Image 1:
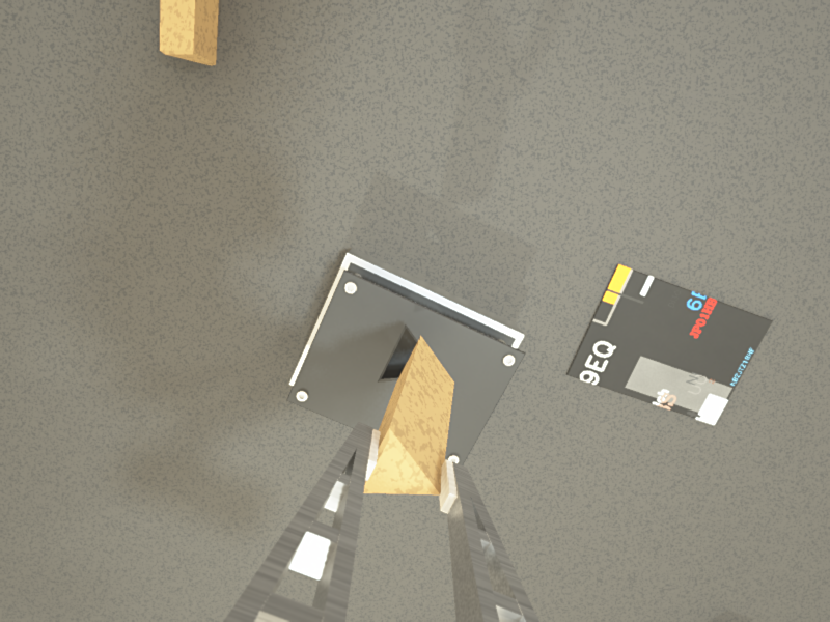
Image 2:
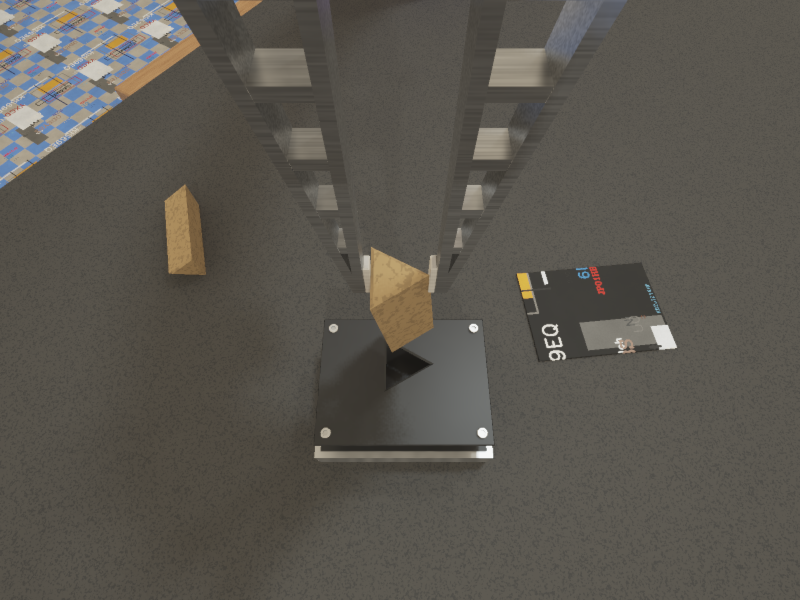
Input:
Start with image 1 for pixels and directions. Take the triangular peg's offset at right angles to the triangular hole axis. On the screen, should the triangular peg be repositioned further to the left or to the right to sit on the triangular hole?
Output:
It should be repositioned further to the left.
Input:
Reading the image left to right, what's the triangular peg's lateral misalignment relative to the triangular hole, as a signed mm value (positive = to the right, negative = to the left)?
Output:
+6.0 mm
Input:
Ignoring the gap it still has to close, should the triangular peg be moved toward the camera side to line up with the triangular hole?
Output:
No
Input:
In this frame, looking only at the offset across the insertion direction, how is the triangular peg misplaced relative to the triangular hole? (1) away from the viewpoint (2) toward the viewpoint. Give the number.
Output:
2
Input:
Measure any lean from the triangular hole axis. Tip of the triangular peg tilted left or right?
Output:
Right
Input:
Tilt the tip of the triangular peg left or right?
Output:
Left
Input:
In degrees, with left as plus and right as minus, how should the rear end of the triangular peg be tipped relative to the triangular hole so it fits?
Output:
-8°
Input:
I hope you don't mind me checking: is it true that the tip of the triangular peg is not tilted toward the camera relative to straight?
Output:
No
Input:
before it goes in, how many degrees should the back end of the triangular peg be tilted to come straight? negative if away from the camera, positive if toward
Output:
+4°
